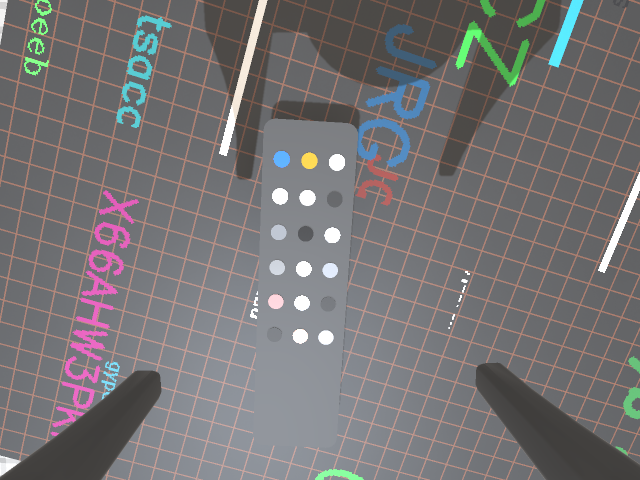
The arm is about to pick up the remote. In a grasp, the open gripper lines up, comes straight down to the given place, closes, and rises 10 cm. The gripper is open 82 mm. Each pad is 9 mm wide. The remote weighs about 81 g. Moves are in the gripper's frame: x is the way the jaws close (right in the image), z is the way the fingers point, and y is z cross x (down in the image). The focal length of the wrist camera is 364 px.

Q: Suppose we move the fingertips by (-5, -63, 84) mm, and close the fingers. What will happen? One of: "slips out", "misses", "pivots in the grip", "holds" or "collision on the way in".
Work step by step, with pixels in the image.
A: Open fingertips: (214, 160) and (391, 157)
Their height above the table: 6 mm
Way in: clear.
The fingers overlap it by 11 mm from their tips.
Width at the pads: 40 mm
Once gripped, the pads press on it head-on.
Weight: about 81 g
Center of mass: (303, 289), 61 mm horizontally from the middle of where it's gripped
The pads can hold that.
Answer: holds
